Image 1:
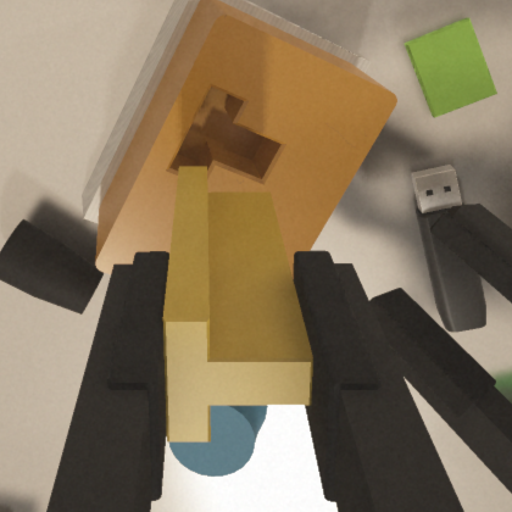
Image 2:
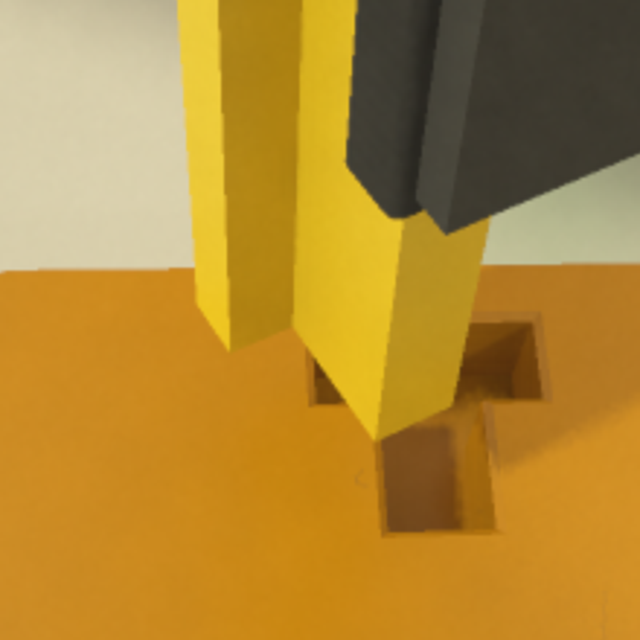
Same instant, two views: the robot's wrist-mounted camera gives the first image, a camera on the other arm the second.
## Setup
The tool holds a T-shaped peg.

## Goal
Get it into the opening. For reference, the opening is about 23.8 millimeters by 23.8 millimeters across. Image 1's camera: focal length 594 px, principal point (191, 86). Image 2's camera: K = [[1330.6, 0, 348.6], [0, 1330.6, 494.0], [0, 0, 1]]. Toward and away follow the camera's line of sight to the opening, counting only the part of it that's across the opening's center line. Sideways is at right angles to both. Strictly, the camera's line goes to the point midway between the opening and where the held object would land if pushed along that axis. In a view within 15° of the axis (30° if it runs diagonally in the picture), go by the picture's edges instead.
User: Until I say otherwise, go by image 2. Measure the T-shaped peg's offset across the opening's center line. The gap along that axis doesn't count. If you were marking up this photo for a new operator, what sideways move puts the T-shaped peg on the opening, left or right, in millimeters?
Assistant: Right, 9 mm
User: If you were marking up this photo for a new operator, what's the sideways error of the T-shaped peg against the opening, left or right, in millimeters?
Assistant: Left, 9 mm
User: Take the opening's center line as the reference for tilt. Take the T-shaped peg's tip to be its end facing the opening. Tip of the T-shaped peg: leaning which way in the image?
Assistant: Right
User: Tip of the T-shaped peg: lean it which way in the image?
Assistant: Left
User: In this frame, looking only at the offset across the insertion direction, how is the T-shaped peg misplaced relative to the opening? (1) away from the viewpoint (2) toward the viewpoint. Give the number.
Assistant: 2
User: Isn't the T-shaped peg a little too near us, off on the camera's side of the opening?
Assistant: Yes
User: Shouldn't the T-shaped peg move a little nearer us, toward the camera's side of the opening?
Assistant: No
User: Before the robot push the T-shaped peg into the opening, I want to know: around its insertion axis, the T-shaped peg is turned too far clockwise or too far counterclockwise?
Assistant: Too far counterclockwise
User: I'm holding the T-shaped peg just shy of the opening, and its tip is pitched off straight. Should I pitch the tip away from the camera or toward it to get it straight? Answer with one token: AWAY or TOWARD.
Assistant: AWAY
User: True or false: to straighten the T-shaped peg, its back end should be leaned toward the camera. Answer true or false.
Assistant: true
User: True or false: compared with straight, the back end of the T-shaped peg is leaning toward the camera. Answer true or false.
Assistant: false
